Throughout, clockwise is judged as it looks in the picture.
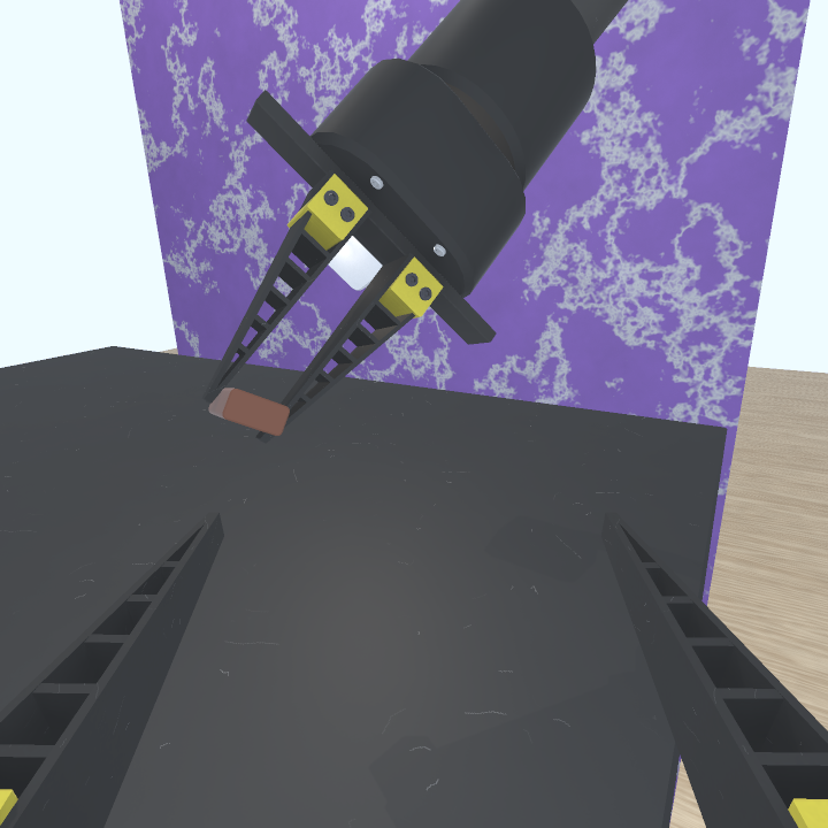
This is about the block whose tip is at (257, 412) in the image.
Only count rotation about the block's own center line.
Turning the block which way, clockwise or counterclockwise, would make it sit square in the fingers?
clockwise
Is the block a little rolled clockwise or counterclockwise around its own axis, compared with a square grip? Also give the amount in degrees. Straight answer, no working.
counterclockwise, 18 degrees
